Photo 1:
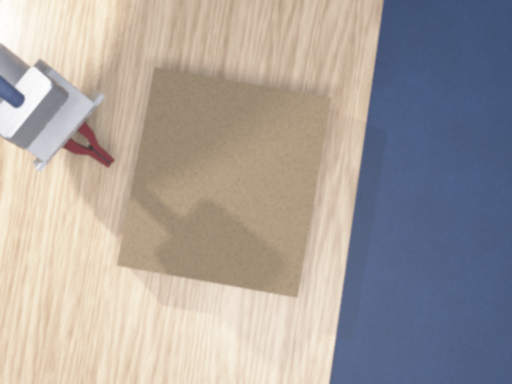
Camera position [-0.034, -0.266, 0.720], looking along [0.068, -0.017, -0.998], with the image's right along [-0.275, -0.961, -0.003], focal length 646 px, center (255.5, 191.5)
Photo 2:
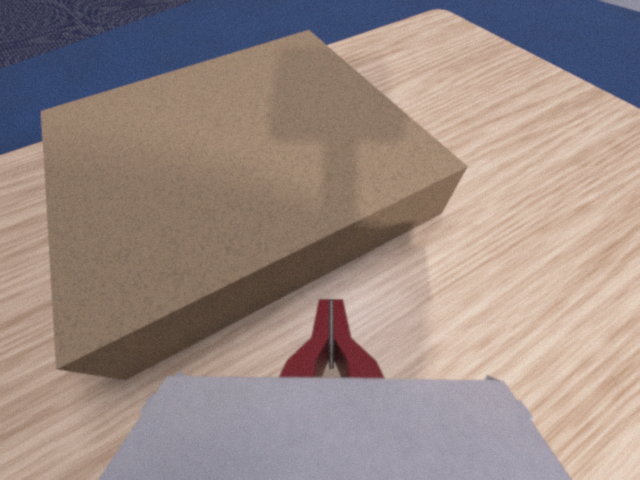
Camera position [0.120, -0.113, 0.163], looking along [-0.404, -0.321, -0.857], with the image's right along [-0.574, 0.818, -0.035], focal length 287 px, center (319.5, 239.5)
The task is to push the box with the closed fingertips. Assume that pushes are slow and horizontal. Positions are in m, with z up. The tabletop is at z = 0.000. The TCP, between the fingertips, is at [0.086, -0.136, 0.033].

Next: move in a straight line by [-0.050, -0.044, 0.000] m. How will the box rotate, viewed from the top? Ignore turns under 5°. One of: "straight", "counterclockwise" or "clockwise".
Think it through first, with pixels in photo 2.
The push goes from [331, 309] to [315, 198].
In photo 2, it goes mostly up.
The center of mass is at [239, 162]. Projected to the push's height, it's at [235, 149].
The push's line passes right of the center of mass.
Pushing up, right of the center of mass, turns it counterclockwise.
Answer: counterclockwise

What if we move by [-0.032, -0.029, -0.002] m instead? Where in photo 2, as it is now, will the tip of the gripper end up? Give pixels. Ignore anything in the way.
[318, 233]

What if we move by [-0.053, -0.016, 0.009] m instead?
[361, 205]

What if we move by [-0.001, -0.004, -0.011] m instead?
[325, 311]
